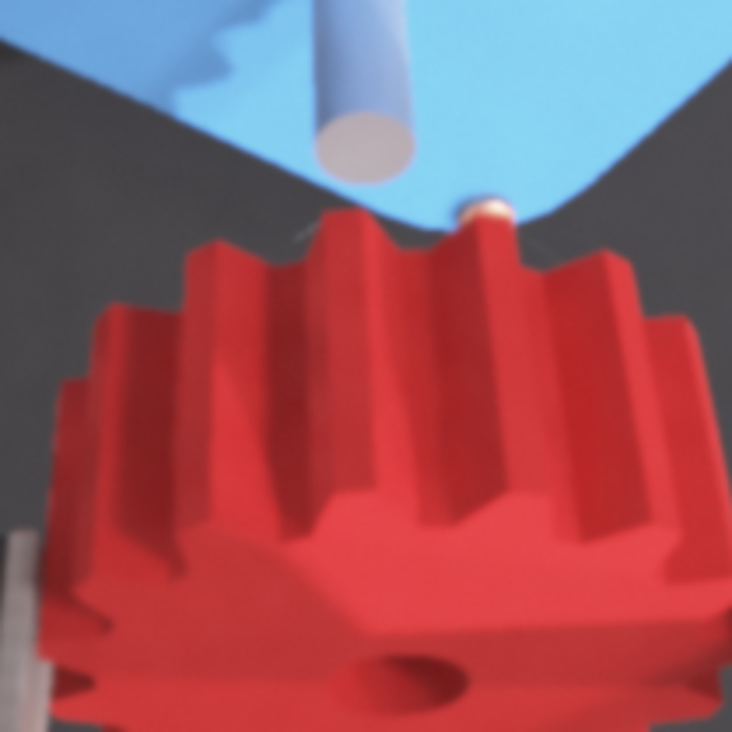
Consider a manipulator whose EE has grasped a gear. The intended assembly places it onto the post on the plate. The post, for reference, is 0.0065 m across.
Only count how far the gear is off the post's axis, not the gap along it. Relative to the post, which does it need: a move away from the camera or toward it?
away
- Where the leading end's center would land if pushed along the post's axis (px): x=369, y=122
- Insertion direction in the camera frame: [0.00, -0.81, 0.59]
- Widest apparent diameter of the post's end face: 103 px
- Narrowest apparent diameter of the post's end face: 74 px
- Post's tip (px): x=365, y=150
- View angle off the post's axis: 44 deg
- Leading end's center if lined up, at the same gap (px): x=379, y=459
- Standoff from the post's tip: 23.4 mm
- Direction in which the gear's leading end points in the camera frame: [-0.01, -0.81, 0.59]
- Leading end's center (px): x=384, y=433
